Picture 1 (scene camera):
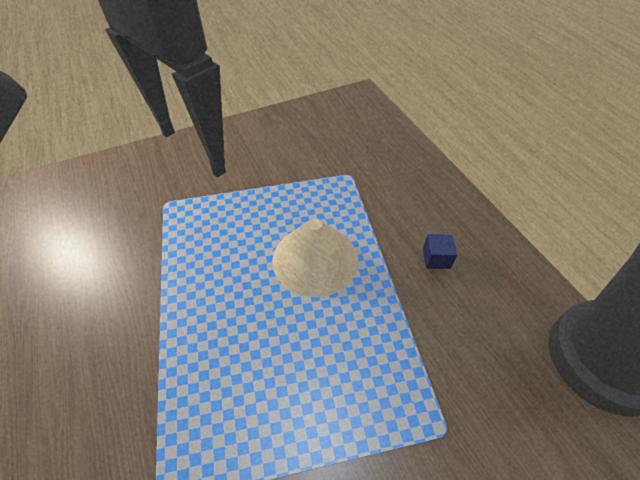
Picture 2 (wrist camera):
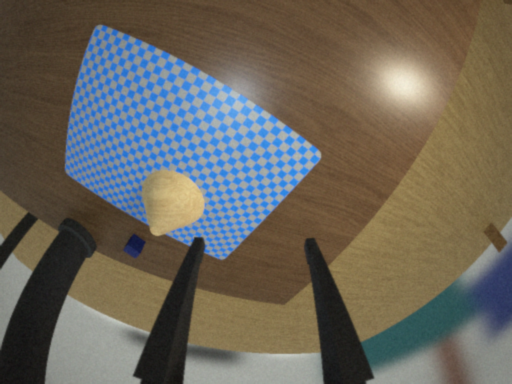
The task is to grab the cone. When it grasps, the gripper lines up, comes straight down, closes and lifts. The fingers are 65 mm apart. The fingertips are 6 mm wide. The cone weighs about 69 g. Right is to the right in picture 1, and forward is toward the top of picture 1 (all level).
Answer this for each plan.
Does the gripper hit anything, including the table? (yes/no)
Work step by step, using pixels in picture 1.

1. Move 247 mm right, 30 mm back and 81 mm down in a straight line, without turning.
Path of the gripper's tip: [193, 152] to [467, 239]
Height above the table: 99 mm to 19 mm
Nothing is in the way.
Answer: no
